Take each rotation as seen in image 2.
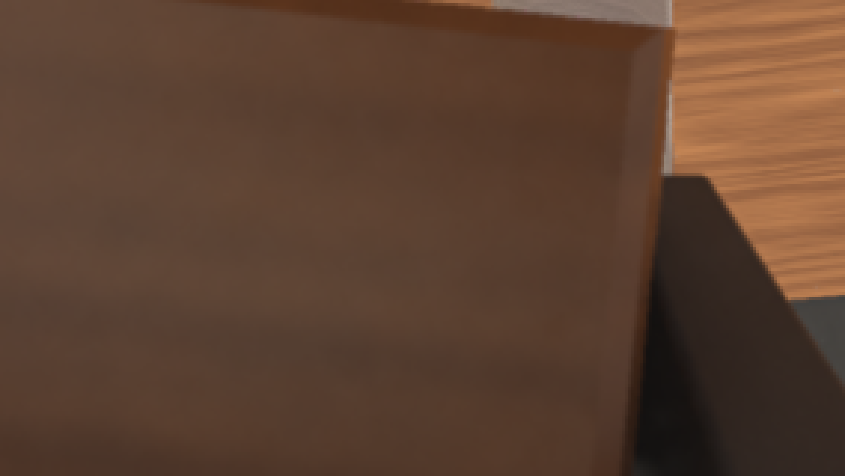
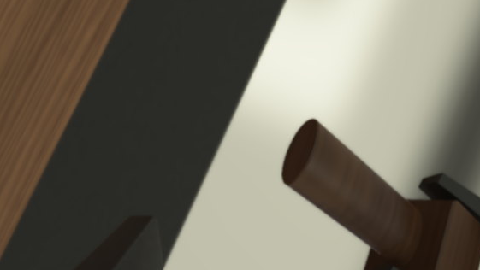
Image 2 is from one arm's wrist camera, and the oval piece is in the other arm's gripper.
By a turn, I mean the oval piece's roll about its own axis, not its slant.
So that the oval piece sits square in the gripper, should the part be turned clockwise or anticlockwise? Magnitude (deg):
6.4° clockwise
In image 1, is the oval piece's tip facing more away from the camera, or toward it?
away
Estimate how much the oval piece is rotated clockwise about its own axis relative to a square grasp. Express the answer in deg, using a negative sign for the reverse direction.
-6.4
